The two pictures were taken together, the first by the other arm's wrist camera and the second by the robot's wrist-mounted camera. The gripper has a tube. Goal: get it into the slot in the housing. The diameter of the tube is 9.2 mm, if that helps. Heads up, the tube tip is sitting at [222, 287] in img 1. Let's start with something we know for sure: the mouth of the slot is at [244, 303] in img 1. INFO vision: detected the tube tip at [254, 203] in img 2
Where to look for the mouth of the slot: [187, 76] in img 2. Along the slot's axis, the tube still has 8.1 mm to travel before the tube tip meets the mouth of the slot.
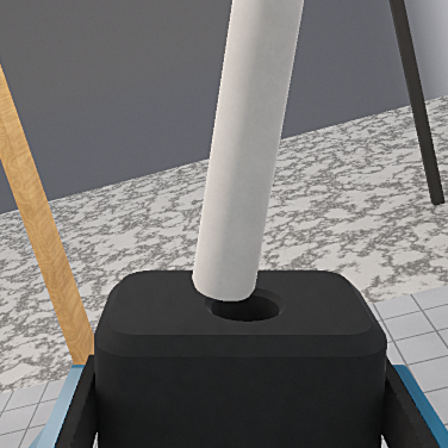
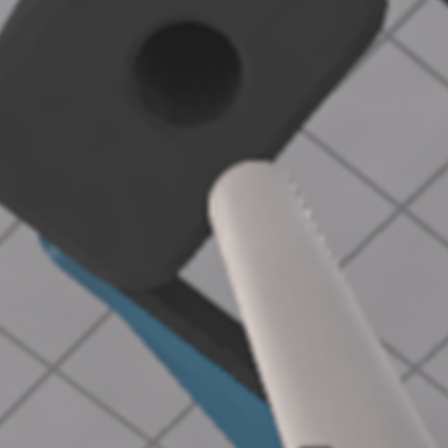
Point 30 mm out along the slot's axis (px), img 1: [247, 126]
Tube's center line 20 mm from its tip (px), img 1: [243, 155]
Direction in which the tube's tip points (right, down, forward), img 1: [-0.14, 0.97, 0.22]
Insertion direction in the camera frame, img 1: [0.00, 0.98, 0.18]
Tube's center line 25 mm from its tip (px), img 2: [285, 278]
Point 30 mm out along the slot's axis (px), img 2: [172, 170]
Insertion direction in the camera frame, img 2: [-0.04, -0.14, 0.99]
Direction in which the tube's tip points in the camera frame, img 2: [-0.16, -0.06, 0.99]
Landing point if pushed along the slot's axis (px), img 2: [254, 177]
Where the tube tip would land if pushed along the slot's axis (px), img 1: [222, 338]
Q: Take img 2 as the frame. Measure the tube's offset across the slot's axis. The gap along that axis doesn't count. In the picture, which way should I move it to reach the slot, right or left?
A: left
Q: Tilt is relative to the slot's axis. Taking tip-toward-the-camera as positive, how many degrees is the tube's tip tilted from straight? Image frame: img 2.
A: -5 degrees
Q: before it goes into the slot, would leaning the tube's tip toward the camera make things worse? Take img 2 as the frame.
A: no
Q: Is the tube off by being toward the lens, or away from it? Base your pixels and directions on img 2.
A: Away from the lens, 10.4 mm.
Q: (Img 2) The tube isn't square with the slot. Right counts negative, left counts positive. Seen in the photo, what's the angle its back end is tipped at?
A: -7°
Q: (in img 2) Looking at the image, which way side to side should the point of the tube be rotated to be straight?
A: Right
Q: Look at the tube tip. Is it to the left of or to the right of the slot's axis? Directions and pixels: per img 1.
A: Left
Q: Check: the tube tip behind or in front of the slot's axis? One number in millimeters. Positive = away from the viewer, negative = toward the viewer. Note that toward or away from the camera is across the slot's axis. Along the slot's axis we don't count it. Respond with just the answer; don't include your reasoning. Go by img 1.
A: -12.7
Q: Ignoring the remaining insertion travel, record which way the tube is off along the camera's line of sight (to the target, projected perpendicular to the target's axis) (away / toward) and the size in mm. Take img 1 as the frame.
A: Toward, 12.7 mm
